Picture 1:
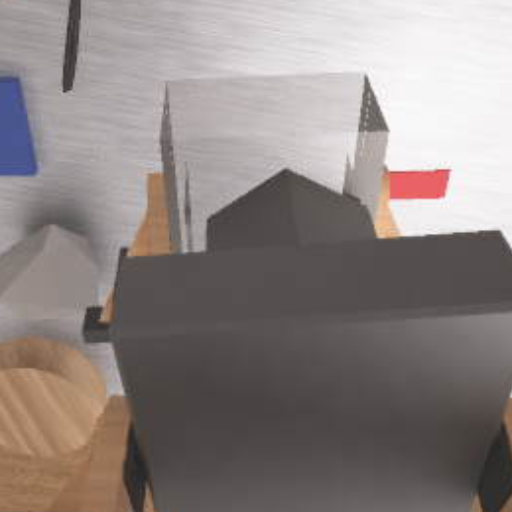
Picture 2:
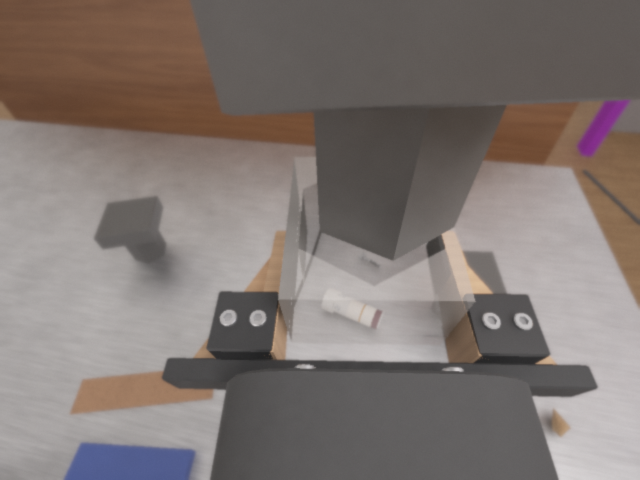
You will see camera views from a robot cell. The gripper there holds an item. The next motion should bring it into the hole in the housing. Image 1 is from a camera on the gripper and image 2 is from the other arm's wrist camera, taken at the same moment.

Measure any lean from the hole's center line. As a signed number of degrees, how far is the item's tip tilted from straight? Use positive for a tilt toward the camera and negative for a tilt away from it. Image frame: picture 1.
-3°

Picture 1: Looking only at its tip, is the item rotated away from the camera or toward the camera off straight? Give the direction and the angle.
Away from the camera, 3°

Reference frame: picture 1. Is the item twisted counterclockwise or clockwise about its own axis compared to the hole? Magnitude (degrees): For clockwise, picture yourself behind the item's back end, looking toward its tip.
Counterclockwise, 3°

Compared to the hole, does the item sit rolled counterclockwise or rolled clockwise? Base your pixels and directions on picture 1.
Counterclockwise

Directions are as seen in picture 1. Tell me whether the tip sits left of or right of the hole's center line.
Right

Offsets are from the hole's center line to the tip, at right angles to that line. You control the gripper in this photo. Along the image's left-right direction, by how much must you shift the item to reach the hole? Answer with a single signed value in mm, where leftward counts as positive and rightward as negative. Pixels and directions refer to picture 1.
+3.5 mm

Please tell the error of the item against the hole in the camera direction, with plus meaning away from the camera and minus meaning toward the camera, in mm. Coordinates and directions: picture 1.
-0.8 mm

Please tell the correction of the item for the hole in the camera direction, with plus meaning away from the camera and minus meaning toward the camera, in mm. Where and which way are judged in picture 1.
+0.8 mm

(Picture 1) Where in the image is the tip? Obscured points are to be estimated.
x=286, y=251

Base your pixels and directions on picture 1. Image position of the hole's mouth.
x=270, y=247

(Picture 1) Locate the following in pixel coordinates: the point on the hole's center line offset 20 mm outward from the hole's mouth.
x=276, y=298

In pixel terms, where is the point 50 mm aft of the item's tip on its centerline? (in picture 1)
x=307, y=397

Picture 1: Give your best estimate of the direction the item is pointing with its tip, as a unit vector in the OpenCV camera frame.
[0.00, -0.71, 0.70]

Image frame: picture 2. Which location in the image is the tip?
x=381, y=204

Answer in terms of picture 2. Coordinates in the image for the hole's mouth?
x=368, y=216

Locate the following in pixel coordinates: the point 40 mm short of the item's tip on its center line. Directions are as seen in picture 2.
x=404, y=57

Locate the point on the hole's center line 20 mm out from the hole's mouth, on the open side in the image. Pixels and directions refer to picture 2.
x=375, y=163

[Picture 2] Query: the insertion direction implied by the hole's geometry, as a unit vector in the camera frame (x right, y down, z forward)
[0.03, 0.60, 0.80]

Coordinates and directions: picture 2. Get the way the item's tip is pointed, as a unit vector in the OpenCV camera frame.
[0.03, 0.64, 0.77]

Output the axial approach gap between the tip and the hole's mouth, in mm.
3.7 mm

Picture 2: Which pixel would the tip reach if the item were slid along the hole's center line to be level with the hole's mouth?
x=379, y=213

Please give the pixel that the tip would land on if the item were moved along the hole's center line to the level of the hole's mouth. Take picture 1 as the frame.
x=285, y=242

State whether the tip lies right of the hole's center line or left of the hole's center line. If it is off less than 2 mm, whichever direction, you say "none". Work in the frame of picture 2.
Right

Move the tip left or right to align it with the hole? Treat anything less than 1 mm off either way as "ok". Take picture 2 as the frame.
Left
